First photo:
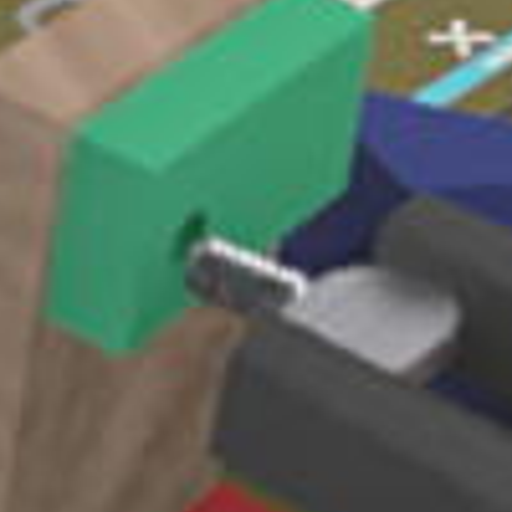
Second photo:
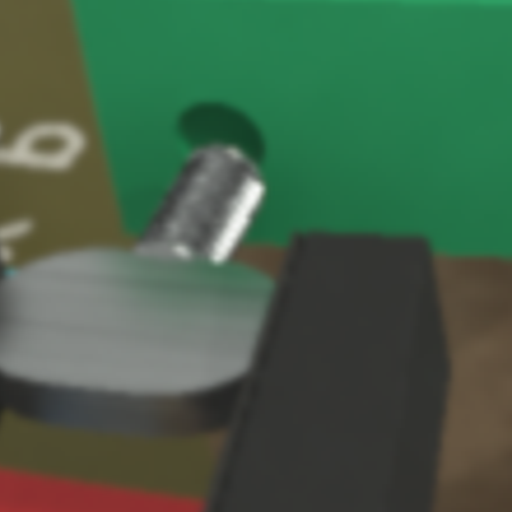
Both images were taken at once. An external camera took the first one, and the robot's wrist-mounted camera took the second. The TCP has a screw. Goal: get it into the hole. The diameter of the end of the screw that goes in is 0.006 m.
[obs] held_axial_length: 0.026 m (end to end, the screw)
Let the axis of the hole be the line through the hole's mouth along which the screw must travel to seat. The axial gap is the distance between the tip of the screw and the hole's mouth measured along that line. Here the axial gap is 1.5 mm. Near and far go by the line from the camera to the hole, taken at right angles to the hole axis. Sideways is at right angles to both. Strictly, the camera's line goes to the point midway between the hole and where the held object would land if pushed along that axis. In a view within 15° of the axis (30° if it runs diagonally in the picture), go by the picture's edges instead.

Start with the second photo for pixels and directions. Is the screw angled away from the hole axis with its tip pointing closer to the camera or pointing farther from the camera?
farther
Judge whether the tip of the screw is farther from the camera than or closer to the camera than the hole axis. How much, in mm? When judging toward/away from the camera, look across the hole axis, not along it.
farther, 1.8 mm
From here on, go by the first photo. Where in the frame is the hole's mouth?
(187, 242)
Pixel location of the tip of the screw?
(199, 266)
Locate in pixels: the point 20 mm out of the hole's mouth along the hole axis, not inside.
(364, 328)
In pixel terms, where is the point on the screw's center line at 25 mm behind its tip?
(421, 360)
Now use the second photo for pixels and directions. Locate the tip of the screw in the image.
(224, 180)
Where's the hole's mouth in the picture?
(219, 140)
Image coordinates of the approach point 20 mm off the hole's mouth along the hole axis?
(134, 329)
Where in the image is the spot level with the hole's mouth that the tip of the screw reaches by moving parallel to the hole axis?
(230, 167)
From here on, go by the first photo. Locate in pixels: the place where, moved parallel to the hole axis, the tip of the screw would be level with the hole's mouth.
(186, 260)
